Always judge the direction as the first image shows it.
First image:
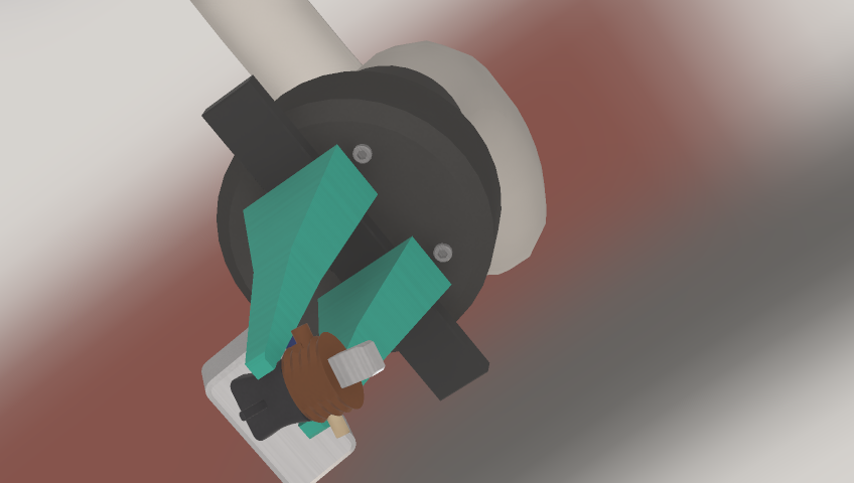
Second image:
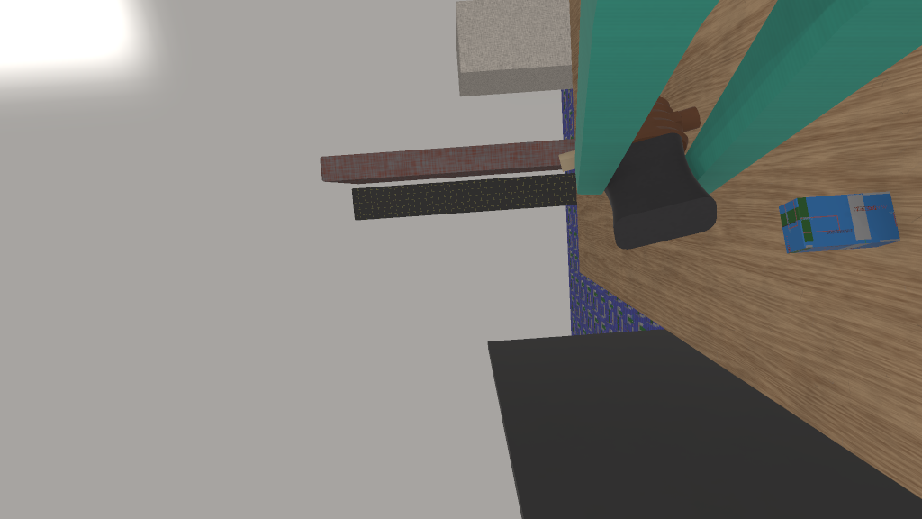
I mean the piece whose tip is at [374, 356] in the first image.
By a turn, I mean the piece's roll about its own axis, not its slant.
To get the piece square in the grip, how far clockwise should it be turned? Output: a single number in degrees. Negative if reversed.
-19
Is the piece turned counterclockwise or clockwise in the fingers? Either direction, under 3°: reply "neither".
Clockwise
